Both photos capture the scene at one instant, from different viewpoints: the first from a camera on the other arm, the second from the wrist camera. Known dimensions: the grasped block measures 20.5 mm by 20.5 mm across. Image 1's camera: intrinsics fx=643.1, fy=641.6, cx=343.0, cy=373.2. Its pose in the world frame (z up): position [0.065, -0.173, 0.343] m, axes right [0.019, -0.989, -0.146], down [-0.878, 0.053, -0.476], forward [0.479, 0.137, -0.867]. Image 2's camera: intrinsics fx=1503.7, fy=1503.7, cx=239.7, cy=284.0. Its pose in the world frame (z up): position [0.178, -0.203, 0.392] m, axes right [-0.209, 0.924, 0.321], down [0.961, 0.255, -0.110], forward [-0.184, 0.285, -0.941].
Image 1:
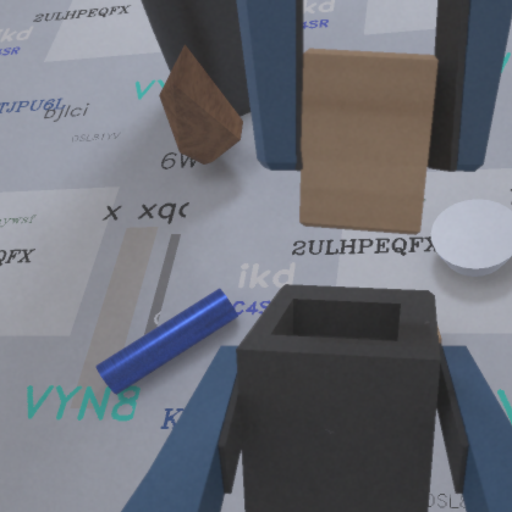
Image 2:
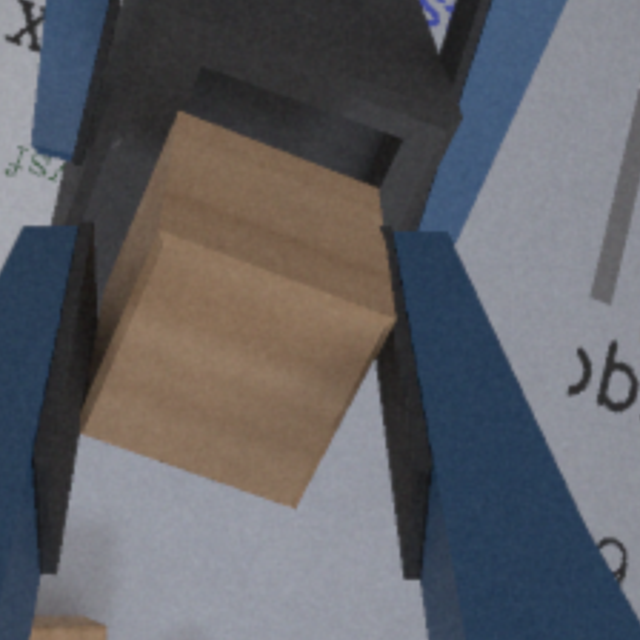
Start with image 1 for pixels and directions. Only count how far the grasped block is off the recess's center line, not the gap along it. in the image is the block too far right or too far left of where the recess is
too far right

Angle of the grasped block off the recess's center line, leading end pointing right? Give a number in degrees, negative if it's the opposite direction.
-2

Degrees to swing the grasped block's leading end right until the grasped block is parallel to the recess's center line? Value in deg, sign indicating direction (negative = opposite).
2

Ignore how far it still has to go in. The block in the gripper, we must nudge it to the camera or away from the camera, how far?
Away from the camera, 4 mm.

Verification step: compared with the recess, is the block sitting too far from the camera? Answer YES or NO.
NO

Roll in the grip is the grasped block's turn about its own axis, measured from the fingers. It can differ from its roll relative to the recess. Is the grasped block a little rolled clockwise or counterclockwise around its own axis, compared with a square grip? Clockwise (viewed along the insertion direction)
Clockwise

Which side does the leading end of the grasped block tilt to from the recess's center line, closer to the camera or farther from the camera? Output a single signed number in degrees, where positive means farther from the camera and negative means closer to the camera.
0
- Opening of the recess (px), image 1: (340, 318)
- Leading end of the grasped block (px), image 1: (364, 221)
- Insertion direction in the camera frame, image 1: [-0.02, 0.92, 0.39]
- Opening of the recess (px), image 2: (263, 195)
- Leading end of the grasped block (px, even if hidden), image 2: (238, 236)
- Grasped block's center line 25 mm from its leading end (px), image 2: (231, 366)
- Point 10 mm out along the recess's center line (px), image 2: (266, 235)
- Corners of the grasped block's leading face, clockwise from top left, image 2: (183, 117), (367, 189), (289, 346), (115, 281)
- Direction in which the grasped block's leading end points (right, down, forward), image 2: [0.03, -0.47, 0.88]
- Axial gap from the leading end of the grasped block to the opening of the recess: 20 mm
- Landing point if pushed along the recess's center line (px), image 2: (236, 154)
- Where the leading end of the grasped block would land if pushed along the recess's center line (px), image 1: (361, 324)

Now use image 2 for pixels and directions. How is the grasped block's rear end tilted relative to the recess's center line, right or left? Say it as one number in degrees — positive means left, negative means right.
2

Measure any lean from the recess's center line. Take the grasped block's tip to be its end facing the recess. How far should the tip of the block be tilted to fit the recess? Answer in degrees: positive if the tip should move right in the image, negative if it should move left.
-2°

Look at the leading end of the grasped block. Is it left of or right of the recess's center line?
Left
